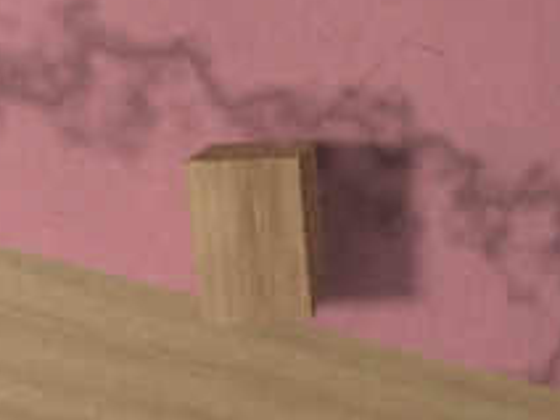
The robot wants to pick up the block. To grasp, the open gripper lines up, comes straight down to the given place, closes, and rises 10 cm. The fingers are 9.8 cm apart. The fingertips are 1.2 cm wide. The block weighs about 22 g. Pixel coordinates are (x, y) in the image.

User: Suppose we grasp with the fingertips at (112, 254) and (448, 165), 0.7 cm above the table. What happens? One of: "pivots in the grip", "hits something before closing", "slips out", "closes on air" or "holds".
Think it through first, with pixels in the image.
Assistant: Way in: clear.
The fingers overlap it by 2.2 cm from their tips.
Width at the pads: 3.2 cm
Once gripped, the pads press on it about 5° from head-on.
Weight: about 22 g
Center of mass: (260, 229), 0.2 cm horizontally from the middle of where it's gripped
The pads can hold that.
Answer: holds
